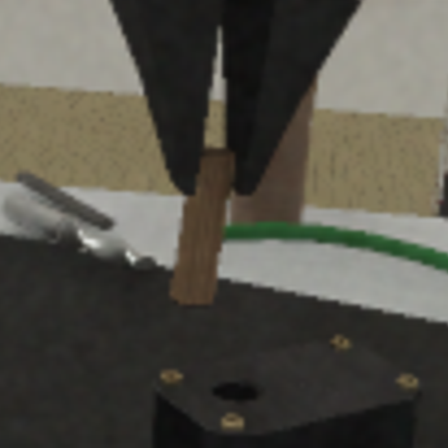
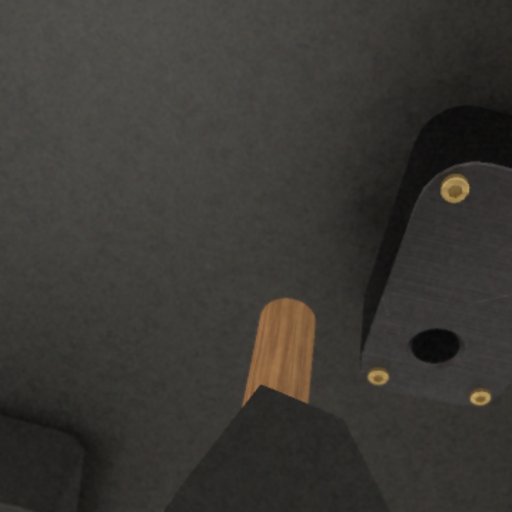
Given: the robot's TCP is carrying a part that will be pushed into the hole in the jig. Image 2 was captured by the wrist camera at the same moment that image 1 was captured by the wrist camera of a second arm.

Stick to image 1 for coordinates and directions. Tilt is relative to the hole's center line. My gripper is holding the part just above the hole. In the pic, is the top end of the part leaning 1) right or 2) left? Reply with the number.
1
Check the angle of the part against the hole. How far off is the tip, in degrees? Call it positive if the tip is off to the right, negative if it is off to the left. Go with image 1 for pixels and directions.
-5°
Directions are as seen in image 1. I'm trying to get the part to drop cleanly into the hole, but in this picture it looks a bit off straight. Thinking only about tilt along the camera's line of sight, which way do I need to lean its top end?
Toward the camera
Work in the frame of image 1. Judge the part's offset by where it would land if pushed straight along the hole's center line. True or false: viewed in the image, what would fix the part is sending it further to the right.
True
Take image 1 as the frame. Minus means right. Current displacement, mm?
12.2 mm
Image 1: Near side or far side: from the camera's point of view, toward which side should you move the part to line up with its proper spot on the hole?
Near side
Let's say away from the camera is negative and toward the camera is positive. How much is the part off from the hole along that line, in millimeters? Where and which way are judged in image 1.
-32.5 mm
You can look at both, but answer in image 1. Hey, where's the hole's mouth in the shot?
[236, 389]
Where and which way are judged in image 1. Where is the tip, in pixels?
[191, 300]
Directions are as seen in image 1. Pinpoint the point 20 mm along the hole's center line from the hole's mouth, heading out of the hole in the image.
[242, 308]
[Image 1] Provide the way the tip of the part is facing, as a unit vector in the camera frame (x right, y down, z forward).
[-0.15, 0.90, 0.42]
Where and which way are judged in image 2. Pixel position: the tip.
[288, 318]
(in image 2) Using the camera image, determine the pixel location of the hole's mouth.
[435, 349]
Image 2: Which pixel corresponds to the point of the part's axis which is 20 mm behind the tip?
[278, 388]
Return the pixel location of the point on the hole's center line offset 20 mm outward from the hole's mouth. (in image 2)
[439, 418]
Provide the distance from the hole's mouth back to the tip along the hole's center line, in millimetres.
8.7 mm
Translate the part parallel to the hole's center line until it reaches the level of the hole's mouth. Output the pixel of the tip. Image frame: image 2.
[293, 290]
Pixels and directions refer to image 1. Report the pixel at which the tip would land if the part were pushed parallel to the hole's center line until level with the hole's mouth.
[189, 332]
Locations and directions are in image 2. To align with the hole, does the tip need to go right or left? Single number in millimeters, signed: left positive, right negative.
-31.4
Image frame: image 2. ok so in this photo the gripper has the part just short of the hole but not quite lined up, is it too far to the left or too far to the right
too far to the left
